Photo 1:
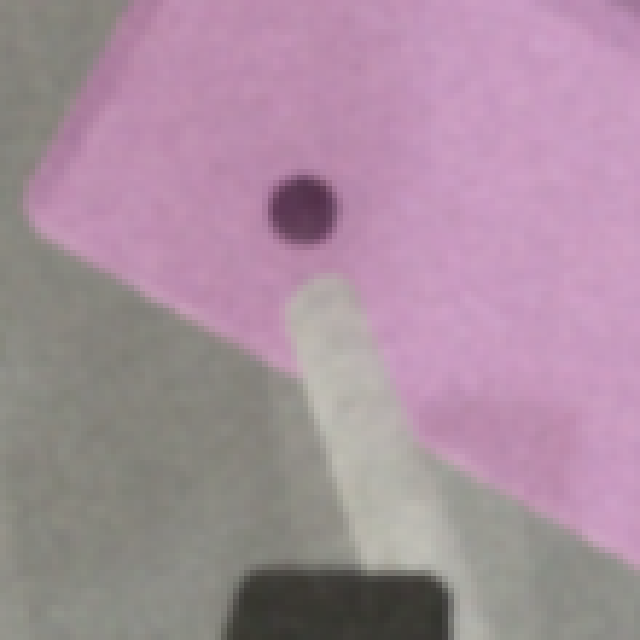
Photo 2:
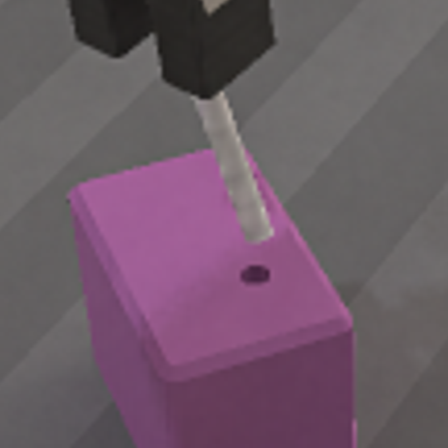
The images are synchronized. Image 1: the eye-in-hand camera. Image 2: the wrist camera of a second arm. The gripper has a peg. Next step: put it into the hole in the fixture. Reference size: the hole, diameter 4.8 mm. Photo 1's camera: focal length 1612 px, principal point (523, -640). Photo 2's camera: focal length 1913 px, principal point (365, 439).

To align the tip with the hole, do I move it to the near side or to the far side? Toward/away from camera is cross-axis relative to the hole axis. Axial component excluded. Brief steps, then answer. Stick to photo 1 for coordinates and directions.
Photo 1: tip at (323, 311), hole at (303, 211)
Photo 2: tip at (259, 236), hole at (255, 275)
Let g be the gap along the axis, d the offset away from photo 1's camera, and s the offset to the right in photo 1
s ≈ 2.8 mm
In photo 1 it looks 5.1 mm out along the axis: 0.51 g + 0.86 d - 0.02 s = 5.1
In photo 2 it looks 6.2 mm out along the axis: 0.75 g + 0.36 d + 0.55 s = 6.2
Solving: g = 4.7 mm, d = 3.2 mm
=> near side

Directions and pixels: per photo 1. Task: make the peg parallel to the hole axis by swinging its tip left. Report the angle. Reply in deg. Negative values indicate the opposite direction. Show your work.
Tip at (323, 311)
20 mm back along its center line: (409, 547)
If it were straight, that would be at (266, 559)
The difference has a component of 136.9 px right
At about 19.65 px/mm, that's 136.9 / 19.65 = 7.0 mm
Its rear end leans asin(7.0 / 20) = 20° that way, so its tip points left
=> -20

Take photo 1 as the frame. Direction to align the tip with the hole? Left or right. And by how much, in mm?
2.8 mm left

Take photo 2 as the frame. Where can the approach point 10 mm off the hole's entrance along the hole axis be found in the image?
(251, 227)

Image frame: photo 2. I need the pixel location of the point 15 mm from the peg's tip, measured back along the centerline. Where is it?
(229, 154)

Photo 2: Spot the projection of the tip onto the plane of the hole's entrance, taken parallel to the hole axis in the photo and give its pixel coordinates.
(260, 258)

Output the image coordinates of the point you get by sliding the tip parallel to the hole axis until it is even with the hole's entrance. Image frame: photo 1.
(333, 267)
